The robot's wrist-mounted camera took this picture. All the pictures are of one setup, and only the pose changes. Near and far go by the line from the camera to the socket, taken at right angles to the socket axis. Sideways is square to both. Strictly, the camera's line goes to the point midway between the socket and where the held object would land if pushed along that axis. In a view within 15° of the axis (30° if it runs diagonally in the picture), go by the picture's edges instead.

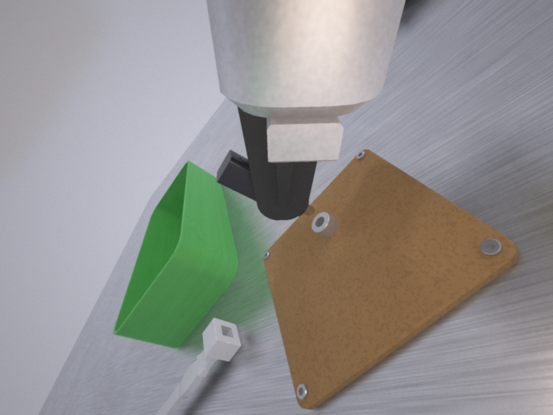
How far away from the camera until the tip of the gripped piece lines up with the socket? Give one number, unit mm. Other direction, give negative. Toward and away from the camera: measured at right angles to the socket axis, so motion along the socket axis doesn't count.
3

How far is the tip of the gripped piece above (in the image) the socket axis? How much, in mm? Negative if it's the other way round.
2

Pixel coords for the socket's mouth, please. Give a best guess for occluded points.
[319, 221]

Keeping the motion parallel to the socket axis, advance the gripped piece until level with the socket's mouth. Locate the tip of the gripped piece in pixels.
[324, 220]

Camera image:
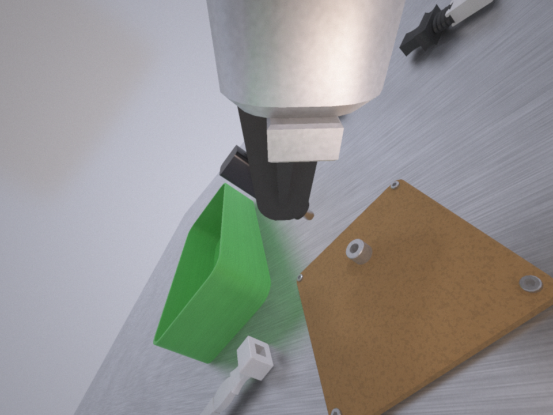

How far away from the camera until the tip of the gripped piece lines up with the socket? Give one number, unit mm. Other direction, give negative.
2

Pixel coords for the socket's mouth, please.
[354, 248]

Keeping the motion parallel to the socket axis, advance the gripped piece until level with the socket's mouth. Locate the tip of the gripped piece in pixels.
[356, 249]

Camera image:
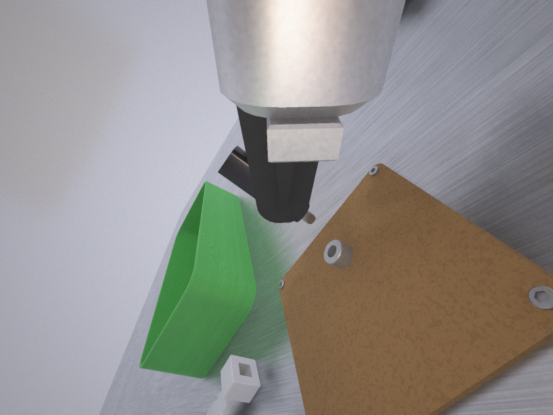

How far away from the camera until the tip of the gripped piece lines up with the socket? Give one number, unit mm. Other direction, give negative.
-7

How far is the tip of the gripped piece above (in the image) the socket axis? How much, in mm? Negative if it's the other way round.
9

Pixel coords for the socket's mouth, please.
[331, 251]

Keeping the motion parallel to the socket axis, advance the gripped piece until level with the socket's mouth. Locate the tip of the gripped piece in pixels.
[332, 230]

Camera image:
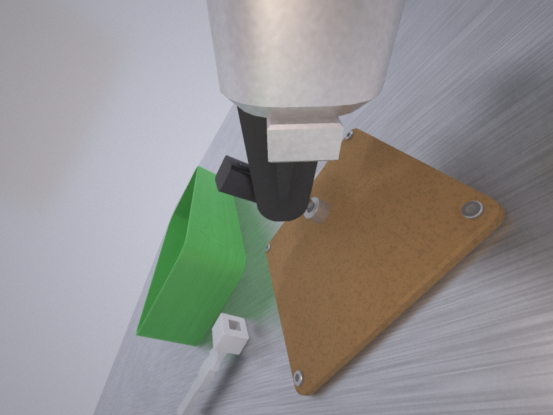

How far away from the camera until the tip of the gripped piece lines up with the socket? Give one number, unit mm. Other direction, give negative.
1

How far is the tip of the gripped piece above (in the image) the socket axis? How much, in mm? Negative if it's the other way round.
1

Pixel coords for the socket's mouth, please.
[310, 207]

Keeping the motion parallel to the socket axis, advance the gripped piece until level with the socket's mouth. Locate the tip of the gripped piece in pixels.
[312, 205]

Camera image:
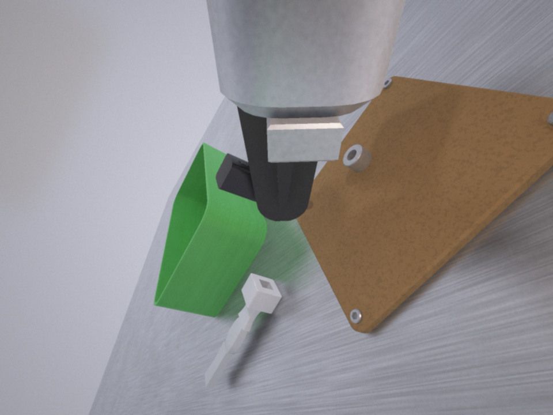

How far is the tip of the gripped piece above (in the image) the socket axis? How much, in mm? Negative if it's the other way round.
-33

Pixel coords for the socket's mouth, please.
[351, 154]

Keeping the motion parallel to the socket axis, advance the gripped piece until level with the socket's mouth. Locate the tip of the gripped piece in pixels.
[319, 209]

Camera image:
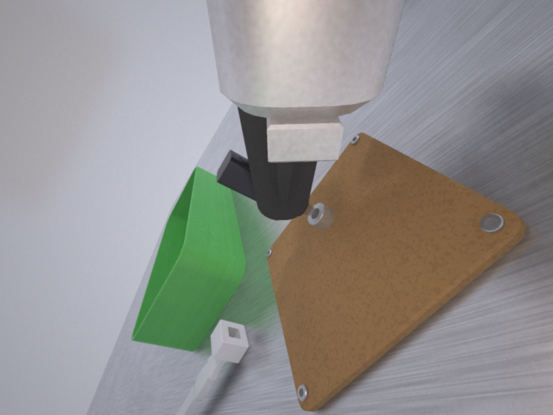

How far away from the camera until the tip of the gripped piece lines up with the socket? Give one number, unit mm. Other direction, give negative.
0

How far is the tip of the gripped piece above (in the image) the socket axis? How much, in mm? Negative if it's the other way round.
0

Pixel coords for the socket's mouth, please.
[315, 213]

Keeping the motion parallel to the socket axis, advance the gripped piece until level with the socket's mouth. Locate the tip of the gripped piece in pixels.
[315, 213]

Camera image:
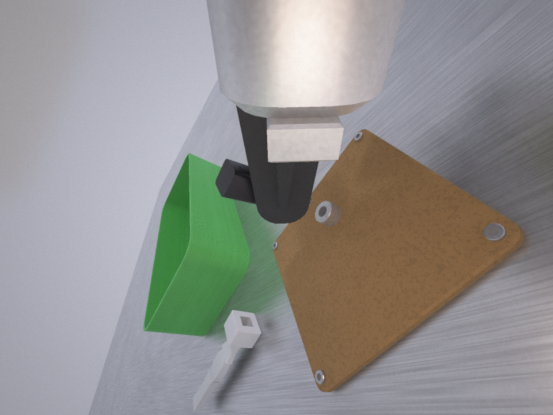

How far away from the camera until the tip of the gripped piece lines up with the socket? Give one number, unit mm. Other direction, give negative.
-3

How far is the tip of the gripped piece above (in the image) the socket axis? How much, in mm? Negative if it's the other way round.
2

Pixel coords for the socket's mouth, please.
[322, 211]

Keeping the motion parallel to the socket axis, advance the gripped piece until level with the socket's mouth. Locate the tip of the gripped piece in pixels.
[320, 206]
